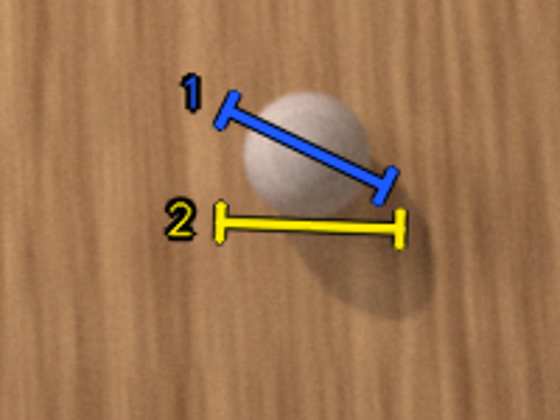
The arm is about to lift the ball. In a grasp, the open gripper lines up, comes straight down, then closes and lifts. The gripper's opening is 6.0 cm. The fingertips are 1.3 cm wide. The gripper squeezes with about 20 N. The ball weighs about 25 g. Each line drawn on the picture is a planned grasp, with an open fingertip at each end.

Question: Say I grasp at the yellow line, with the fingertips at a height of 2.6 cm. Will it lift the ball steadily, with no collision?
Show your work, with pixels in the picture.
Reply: Open fingertips: [220, 222] and [400, 229]
Way in: clear.
The fingers overlap it by 0.8 cm from their tips.
They only catch its edge, so the first finger pushes it aside.
Answer: No.
